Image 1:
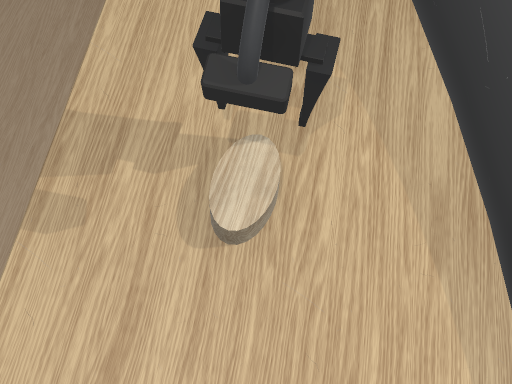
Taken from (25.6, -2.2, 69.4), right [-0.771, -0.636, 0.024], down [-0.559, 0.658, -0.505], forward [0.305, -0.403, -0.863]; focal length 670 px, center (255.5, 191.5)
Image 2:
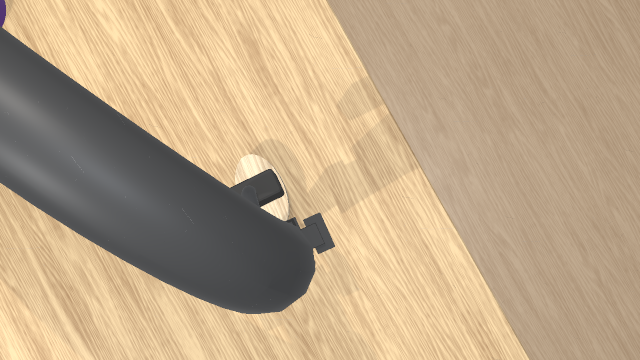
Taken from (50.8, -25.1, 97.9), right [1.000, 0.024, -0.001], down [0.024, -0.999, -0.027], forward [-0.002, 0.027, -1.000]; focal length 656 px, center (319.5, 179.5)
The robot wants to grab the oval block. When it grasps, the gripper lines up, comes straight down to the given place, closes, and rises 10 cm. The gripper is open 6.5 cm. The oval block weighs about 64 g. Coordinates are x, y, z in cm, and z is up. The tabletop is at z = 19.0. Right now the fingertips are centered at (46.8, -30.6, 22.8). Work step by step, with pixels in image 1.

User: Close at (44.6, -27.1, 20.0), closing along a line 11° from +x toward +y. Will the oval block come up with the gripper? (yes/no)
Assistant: Open fingertips: (223, 153) and (289, 184)
Their height above the table: 1.0 cm
Way in: clear.
The fingers overlap it by 1.6 cm from their tips.
Width at the pads: 5.1 cm
Once gripped, the pads press on it about 10° from head-on.
Weight: about 64 g
Center of mass: (245, 188), 2.3 cm horizontally from the middle of where it's gripped
The pads can hold that.
Answer: yes
